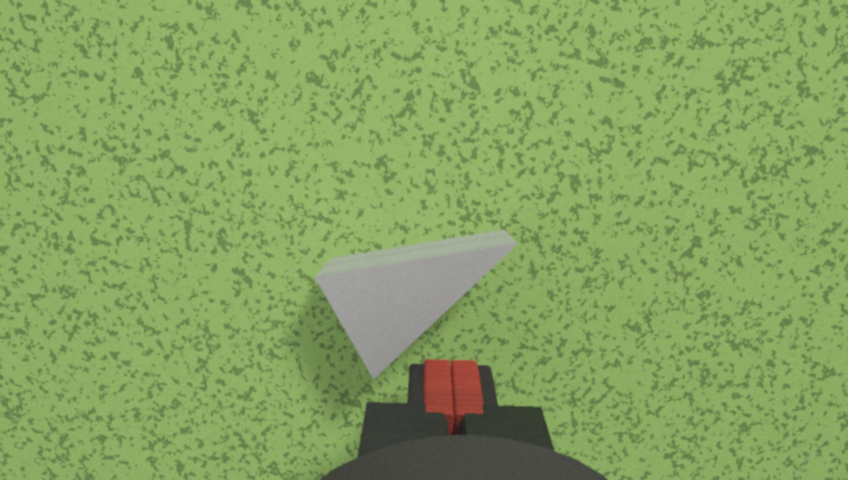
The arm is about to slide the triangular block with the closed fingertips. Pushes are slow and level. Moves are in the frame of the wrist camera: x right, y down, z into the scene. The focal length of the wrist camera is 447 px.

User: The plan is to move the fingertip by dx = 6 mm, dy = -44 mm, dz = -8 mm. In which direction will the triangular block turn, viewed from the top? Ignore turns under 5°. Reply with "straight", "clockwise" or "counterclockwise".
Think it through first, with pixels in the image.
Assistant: The push goes from [448, 388] to [468, 253].
In the image, it goes mostly up.
The center of mass is at [403, 289]. Projected to the push's height, it's at [402, 293].
The push's line passes right of the center of mass.
Pushing up, right of the center of mass, turns it counterclockwise.
Answer: counterclockwise

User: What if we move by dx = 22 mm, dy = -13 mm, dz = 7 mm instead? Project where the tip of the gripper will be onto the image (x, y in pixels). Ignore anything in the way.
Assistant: [511, 342]

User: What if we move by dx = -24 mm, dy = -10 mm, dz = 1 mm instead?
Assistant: [375, 355]

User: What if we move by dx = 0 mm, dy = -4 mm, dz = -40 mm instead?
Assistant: [458, 428]

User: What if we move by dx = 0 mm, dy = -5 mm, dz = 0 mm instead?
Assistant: [448, 373]
